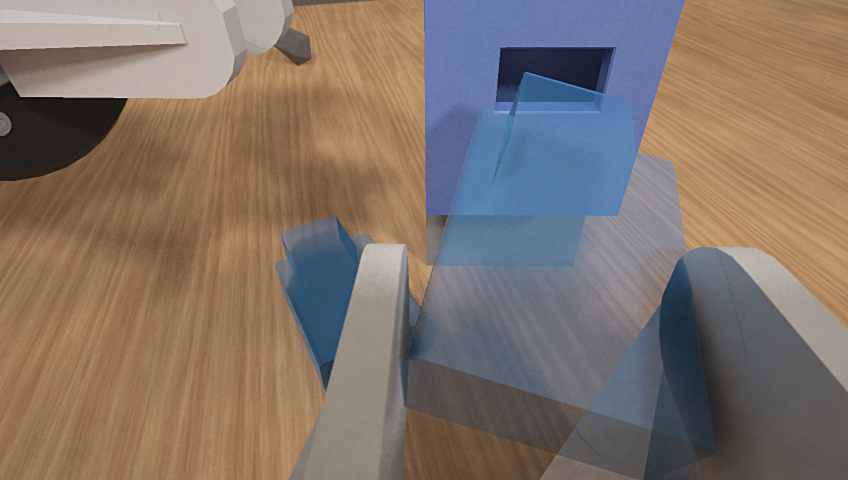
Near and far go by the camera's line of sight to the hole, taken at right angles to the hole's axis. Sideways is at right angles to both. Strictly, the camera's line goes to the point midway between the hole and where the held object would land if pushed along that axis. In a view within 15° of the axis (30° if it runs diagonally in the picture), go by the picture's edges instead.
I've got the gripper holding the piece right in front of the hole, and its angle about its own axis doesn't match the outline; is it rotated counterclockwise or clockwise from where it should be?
It's rotated 11° clockwise from where it should be.

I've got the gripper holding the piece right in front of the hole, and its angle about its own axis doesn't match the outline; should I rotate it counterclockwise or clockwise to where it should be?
Rotate it 11° counterclockwise.

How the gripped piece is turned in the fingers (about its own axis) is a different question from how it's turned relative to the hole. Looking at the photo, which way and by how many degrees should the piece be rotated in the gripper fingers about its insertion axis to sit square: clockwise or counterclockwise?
counterclockwise, 10°

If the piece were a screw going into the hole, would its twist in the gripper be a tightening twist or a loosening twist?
It would be a tightening twist of 10 degrees.

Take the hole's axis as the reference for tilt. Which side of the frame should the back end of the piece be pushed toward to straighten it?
Right

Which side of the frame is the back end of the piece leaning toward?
Left

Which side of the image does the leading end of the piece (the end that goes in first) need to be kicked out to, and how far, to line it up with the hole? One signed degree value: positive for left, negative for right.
16°
